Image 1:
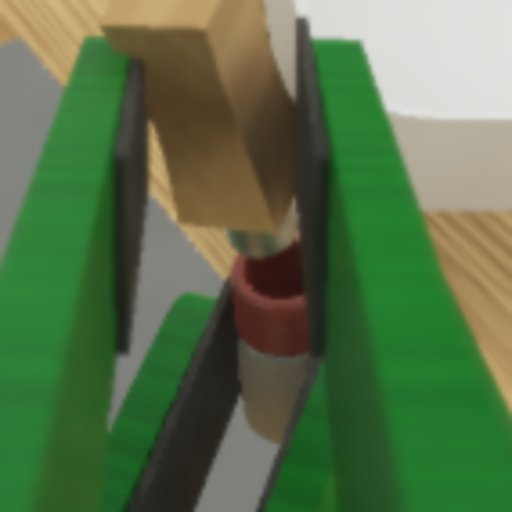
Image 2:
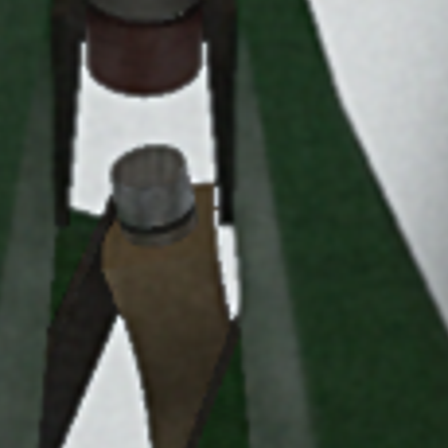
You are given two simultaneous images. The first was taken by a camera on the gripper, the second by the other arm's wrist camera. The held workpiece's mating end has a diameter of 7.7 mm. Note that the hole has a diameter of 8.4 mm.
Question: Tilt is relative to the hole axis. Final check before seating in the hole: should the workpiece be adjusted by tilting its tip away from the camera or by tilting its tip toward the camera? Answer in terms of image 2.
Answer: It should be adjusted by tilting its tip 4° toward the camera.
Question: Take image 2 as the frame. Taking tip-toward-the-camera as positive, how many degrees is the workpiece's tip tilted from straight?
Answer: -4 degrees
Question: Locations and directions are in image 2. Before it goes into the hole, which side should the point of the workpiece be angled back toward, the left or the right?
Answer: It should be angled back toward the right.
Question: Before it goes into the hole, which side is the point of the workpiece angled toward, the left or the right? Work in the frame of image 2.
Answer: It's angled toward the left.
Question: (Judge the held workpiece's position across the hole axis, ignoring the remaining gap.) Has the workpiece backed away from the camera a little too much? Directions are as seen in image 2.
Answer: No
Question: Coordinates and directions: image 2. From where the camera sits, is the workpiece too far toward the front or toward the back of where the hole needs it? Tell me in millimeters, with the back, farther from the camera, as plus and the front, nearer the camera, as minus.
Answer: -3 mm
